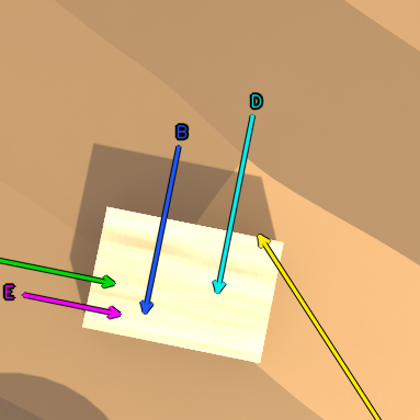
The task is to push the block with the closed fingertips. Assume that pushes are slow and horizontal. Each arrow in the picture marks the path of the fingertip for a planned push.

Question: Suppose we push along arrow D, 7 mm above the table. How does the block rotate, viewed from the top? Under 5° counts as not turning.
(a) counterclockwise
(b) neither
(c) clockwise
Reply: c
